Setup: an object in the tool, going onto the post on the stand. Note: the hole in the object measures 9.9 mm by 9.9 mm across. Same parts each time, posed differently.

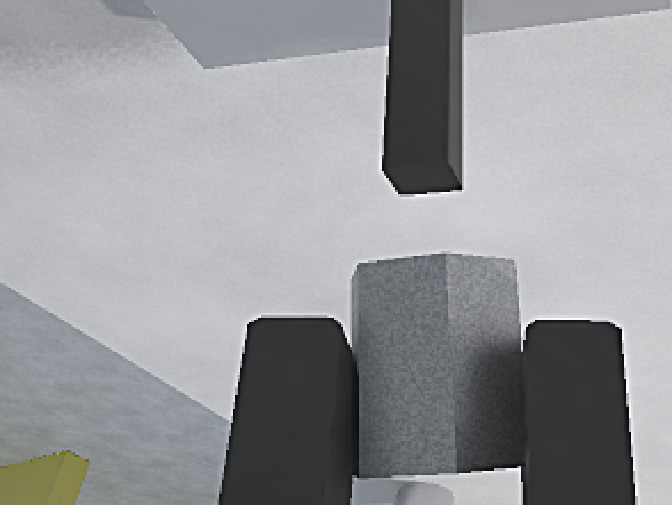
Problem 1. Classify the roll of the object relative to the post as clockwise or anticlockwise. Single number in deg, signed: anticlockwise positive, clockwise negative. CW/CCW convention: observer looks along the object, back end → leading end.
-23

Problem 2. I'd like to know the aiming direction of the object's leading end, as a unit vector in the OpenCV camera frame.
[-0.06, -0.91, 0.40]

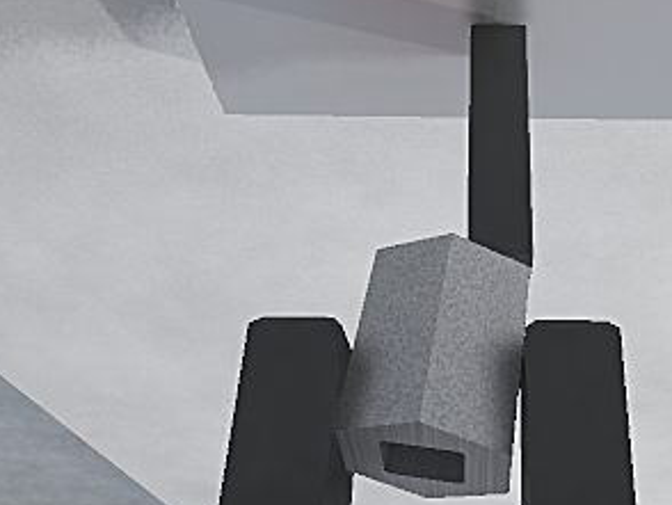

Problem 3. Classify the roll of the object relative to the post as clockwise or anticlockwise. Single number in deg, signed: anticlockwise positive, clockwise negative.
1

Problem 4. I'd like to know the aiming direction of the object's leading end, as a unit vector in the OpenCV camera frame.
[0.14, -0.70, 0.70]

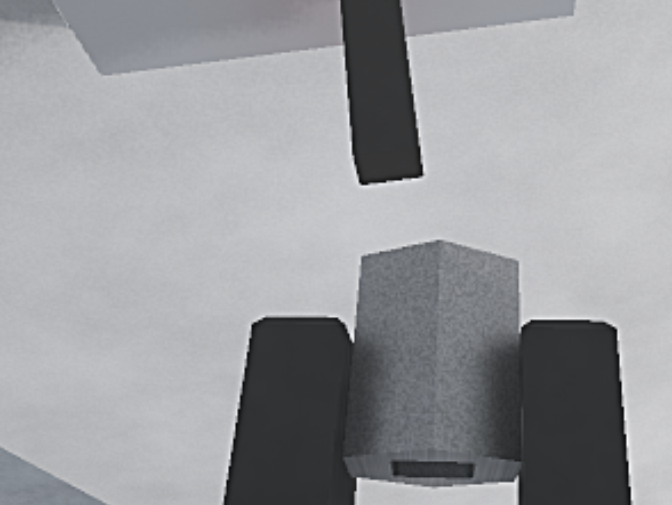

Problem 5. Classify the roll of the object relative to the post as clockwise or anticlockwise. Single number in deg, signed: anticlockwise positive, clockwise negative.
-3

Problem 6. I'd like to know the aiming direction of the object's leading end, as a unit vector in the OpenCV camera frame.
[0.02, -0.81, 0.58]

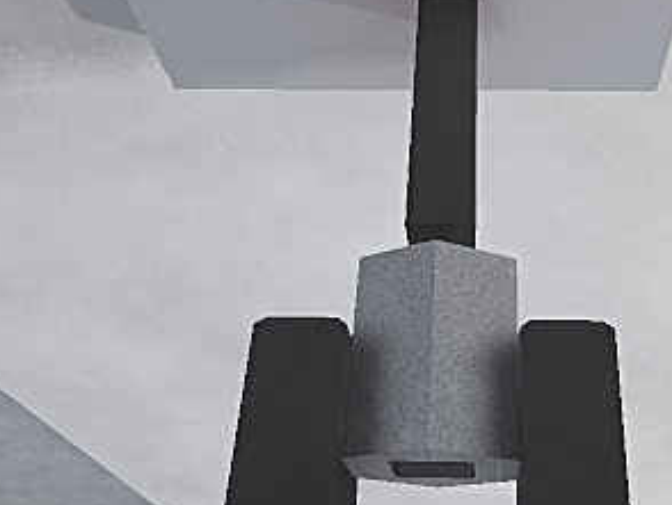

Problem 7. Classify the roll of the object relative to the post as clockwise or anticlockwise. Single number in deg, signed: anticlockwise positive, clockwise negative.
0

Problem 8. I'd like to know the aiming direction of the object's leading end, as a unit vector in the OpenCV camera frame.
[0.02, -0.81, 0.58]

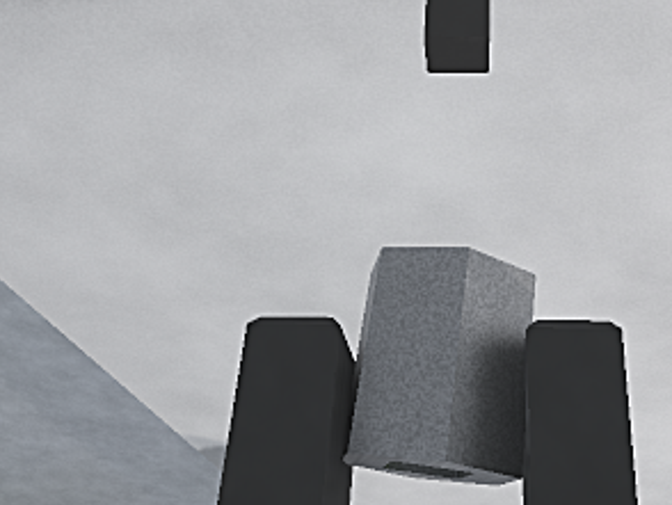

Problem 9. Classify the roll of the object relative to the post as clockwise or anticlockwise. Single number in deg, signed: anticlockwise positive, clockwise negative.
-13

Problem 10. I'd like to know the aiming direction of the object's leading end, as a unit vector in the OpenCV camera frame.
[0.11, -0.85, 0.52]

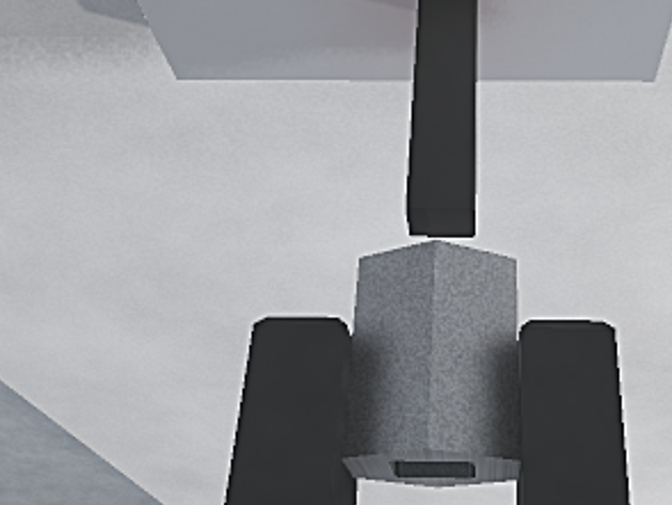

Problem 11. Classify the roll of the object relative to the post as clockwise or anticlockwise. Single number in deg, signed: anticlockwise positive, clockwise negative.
0

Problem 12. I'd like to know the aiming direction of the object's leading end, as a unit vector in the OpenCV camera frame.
[0.02, -0.81, 0.58]

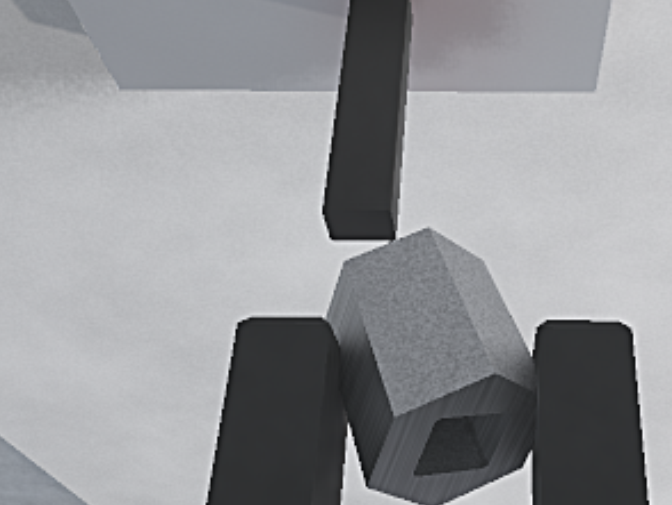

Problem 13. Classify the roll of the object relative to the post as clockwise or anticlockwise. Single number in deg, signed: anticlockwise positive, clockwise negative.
-23

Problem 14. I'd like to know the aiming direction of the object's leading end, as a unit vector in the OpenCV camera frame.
[-0.33, -0.51, 0.79]

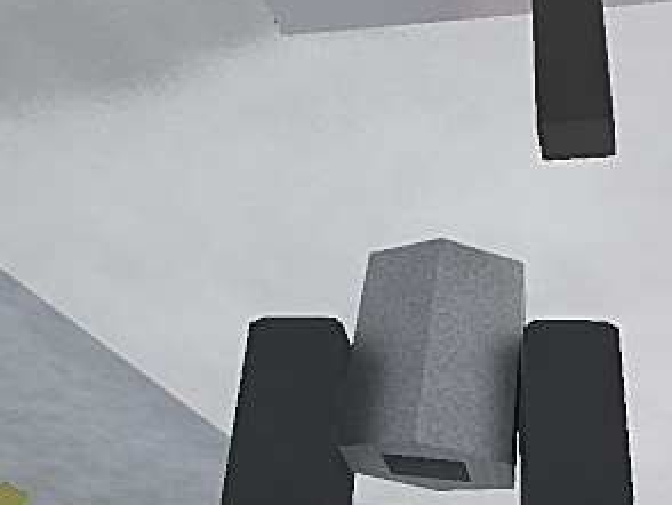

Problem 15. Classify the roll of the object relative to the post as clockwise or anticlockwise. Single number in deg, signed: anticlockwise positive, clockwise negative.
-5

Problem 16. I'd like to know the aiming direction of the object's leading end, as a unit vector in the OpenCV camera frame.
[0.11, -0.78, 0.61]
